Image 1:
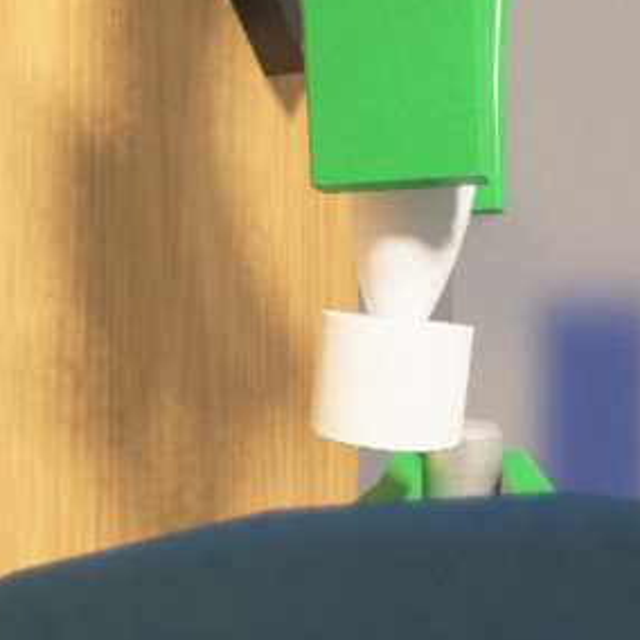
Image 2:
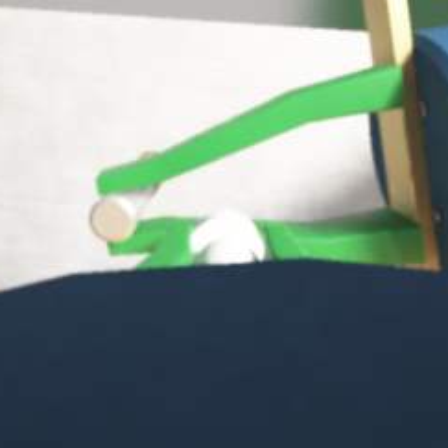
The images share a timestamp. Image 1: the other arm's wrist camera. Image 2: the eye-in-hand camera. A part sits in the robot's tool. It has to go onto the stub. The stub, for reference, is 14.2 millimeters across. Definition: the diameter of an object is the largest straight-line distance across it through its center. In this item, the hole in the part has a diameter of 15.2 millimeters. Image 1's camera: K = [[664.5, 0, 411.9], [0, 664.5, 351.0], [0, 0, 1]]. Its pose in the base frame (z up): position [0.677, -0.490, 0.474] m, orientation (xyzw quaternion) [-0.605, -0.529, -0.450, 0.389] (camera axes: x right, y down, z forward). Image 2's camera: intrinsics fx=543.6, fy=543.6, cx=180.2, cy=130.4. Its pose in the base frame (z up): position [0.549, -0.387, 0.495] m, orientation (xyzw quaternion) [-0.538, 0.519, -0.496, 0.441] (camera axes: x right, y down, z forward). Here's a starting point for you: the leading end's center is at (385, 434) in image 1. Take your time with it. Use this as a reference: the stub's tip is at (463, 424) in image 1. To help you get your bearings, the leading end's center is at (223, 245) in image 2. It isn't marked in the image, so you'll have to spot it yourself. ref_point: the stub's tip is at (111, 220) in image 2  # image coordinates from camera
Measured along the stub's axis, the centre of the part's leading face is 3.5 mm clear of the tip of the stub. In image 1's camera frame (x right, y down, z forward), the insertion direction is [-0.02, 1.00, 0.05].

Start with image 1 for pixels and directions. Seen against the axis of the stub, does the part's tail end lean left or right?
right
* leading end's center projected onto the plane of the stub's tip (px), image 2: (223, 241)
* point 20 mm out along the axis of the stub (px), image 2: (96, 239)
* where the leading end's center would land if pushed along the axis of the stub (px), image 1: (384, 459)
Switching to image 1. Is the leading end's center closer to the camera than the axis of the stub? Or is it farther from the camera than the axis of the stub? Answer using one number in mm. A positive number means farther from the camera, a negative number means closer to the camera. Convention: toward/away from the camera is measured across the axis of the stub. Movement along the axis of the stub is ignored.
-32
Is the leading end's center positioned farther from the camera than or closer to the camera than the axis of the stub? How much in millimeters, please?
closer, 32 mm
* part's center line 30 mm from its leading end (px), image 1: (409, 208)
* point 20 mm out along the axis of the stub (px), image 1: (466, 313)
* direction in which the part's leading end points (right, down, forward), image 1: [-0.11, 0.99, 0.08]
